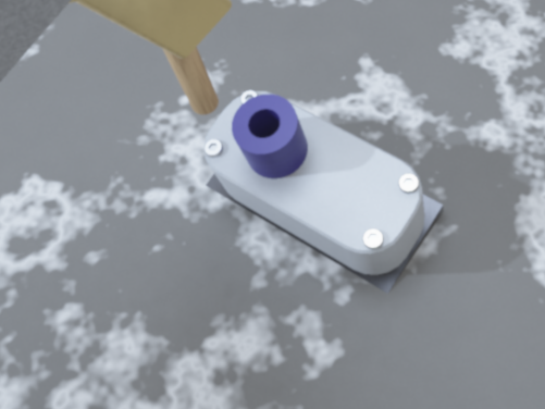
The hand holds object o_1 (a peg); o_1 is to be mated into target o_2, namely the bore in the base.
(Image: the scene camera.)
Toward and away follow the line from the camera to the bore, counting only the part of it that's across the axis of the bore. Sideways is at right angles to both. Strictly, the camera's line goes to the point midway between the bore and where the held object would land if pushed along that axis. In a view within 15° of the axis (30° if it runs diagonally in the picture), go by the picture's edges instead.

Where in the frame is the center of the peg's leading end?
(204, 102)
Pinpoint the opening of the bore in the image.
(264, 123)
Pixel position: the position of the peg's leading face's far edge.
(199, 92)
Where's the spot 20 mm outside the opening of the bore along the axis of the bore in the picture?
(245, 85)
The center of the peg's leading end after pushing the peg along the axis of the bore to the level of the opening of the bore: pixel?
(232, 149)
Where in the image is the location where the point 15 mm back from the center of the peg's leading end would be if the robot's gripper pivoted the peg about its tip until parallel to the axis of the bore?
(184, 68)
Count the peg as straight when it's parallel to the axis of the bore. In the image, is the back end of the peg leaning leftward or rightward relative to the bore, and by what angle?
Rightward, 3°
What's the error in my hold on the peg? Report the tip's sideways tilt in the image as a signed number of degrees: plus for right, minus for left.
-3°
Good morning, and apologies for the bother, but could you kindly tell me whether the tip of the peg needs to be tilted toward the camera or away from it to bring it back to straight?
Toward
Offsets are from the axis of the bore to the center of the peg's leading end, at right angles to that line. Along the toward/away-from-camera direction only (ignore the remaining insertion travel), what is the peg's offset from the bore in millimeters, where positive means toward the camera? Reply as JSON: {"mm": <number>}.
{"mm": 2}
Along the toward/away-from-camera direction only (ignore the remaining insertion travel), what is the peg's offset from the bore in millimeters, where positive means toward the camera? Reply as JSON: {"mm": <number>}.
{"mm": 2}
